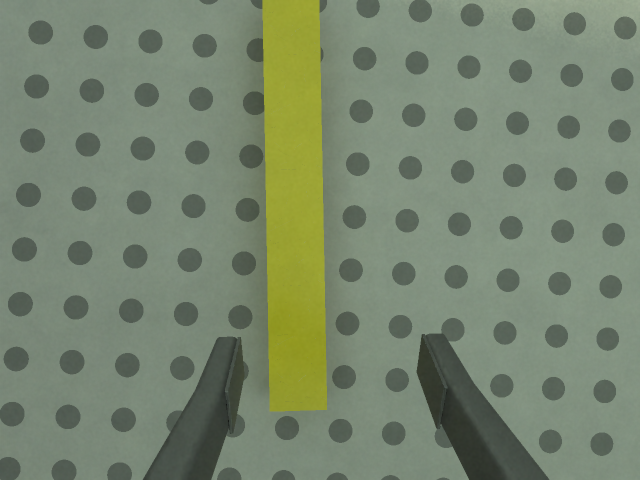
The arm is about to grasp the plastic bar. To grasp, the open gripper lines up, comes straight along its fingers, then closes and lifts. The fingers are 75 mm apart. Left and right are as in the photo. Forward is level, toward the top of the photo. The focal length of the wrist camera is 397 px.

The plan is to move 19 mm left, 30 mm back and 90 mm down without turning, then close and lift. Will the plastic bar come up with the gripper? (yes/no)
yes
